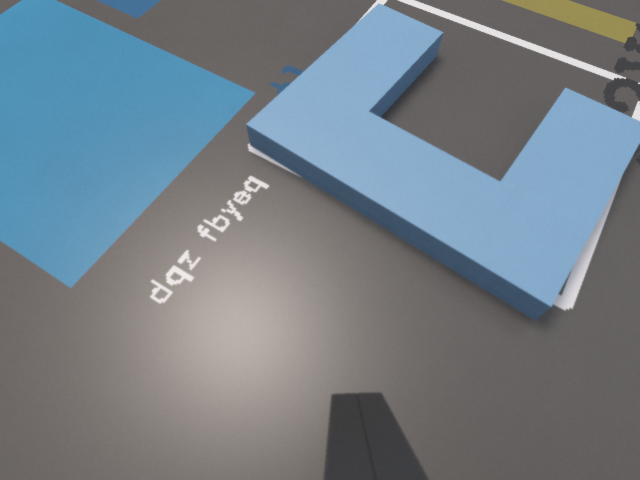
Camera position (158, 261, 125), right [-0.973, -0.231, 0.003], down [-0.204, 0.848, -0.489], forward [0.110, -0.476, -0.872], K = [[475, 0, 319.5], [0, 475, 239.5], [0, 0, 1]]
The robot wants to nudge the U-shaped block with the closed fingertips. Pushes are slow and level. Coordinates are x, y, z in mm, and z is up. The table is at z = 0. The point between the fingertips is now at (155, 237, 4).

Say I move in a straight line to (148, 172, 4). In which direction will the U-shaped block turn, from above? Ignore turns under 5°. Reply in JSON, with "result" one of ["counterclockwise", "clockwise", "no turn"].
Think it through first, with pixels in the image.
The push goes from (356, 399) to (419, 192).
In the image, it goes mostly up.
The center of mass is at (435, 146).
The push's line passes through the center of mass.
Pushing up, through the center of mass, slides it with almost no turn.
Answer: {"result": "no turn"}
